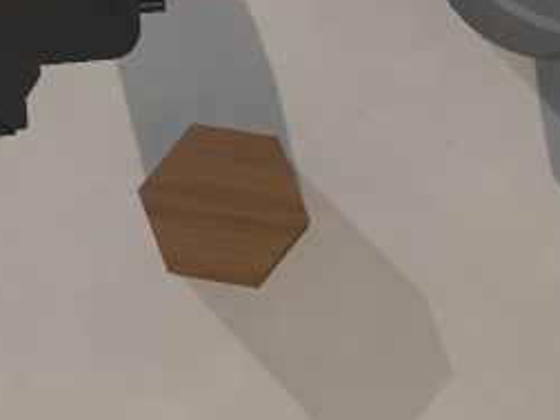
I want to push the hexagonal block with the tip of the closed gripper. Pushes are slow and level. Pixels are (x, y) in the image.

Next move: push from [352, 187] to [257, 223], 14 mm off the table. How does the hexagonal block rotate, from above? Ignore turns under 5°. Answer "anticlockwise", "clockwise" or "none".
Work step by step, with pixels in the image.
In the image, it goes mostly left.
The center of mass is at [226, 209].
The push's line passes below the center of mass.
Pushing left, below the center of mass, turns it clockwise.
Answer: clockwise
